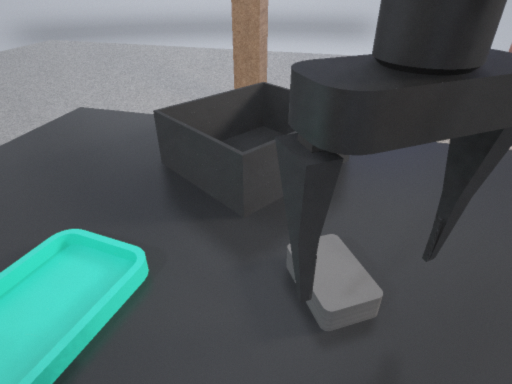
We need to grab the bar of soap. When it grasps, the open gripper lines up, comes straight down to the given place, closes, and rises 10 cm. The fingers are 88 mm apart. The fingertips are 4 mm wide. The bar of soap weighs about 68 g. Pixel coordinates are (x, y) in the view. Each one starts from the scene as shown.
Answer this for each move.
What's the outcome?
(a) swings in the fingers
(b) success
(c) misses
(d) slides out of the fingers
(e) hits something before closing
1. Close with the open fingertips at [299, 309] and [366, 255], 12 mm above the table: b
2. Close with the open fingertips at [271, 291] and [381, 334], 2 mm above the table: d
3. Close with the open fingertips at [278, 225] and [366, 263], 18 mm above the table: d
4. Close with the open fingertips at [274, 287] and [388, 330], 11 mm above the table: d
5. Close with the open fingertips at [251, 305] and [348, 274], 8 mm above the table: e
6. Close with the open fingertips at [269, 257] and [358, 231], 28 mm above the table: c
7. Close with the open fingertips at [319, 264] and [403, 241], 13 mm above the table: e
